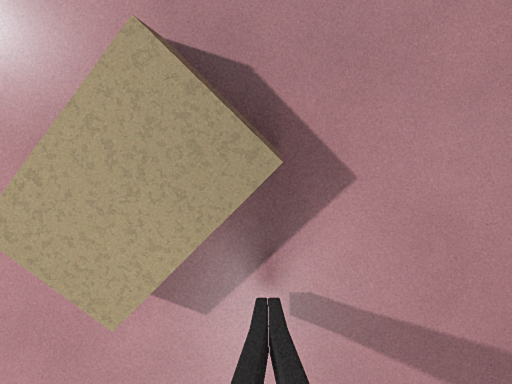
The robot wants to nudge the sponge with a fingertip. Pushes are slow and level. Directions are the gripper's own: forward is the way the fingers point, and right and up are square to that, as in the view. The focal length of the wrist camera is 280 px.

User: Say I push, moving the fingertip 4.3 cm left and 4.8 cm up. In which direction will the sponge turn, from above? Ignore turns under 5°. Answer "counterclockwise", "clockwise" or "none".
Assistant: none
